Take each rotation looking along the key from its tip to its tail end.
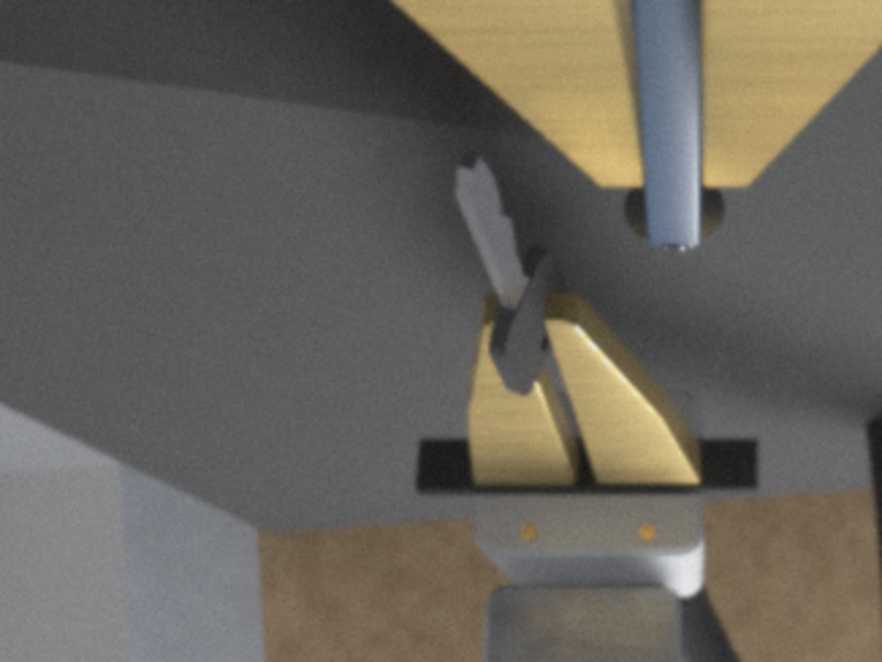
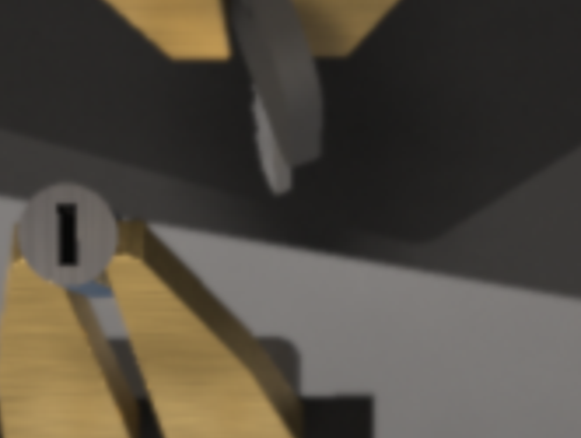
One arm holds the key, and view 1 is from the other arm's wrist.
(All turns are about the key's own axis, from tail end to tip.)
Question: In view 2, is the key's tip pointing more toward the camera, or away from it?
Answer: Away

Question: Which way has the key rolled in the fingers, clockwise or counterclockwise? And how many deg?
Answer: Clockwise, 20°
